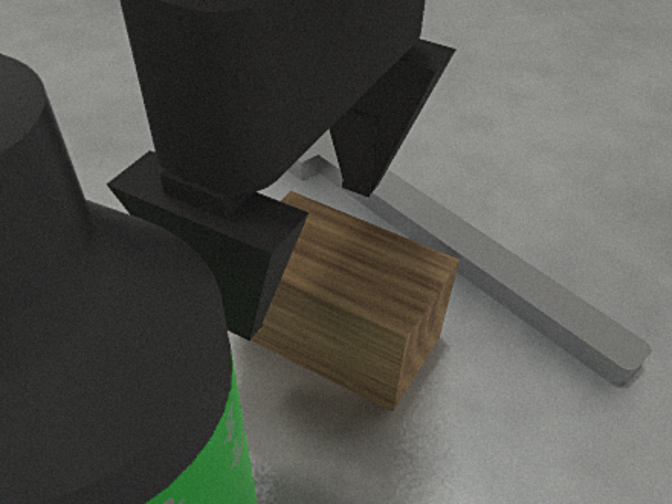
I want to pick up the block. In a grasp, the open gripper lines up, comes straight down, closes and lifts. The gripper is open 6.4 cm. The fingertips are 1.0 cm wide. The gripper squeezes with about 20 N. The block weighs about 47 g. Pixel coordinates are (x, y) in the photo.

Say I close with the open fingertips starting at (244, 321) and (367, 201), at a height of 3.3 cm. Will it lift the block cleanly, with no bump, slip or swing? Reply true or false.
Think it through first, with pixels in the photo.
Way in: clear.
The fingers overlap it by 0.4 cm from their tips.
Width at the pads: 3.5 cm
Once gripped, the pads press on it head-on.
Weight: about 47 g
Center of mass: (340, 299), 1.0 cm horizontally from the middle of where it's gripped
The pads can hold that.
Answer: true
